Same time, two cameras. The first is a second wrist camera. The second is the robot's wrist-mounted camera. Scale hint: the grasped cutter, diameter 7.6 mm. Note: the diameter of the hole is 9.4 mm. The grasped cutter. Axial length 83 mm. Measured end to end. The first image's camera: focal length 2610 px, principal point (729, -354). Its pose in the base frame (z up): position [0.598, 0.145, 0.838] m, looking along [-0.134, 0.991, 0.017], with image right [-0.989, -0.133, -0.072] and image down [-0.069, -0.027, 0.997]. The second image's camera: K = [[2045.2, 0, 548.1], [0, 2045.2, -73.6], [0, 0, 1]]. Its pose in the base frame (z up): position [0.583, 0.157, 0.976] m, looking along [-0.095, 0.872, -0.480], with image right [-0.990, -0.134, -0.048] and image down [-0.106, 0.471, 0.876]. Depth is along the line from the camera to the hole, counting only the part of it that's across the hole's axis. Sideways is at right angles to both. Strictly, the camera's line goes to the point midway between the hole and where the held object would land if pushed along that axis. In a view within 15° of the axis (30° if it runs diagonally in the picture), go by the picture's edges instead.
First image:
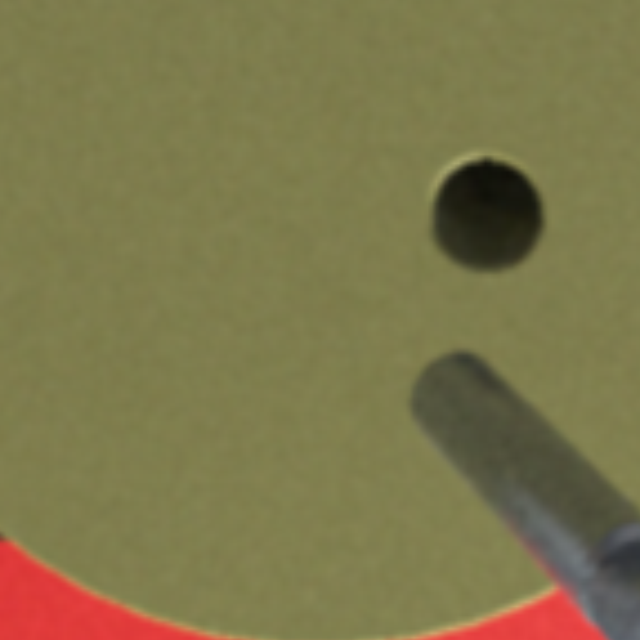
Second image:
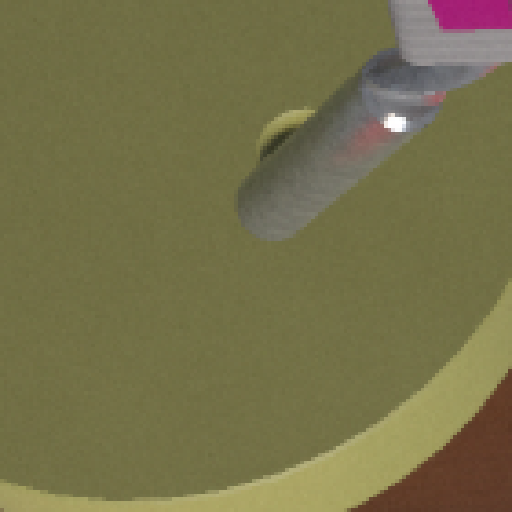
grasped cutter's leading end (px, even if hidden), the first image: (452, 394)
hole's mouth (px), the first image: (486, 213)
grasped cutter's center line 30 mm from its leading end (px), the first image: (591, 540)
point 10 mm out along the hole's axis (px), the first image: (470, 242)
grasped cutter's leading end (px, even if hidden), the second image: (269, 206)
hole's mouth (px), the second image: (302, 151)
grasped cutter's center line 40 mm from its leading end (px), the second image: (415, 76)
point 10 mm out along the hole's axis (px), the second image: (288, 115)
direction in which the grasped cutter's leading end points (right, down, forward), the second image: [-0.42, 0.39, 0.82]
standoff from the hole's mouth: 13.3 mm
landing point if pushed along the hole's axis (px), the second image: (288, 252)
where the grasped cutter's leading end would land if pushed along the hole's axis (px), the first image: (474, 347)
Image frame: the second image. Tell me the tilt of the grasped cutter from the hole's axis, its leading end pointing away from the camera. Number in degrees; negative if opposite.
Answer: 15
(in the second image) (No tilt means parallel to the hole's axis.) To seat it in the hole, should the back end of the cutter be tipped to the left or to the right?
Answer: left
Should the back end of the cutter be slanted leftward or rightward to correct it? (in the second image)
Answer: It should be slanted leftward.
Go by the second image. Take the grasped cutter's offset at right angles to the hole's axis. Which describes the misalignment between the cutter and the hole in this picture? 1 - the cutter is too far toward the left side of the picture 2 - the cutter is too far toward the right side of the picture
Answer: 1
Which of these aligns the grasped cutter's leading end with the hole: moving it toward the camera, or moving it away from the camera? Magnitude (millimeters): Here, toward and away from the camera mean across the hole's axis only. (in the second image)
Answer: away, 10.2 mm
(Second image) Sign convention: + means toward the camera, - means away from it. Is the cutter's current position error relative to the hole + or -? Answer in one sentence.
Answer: The error is +.
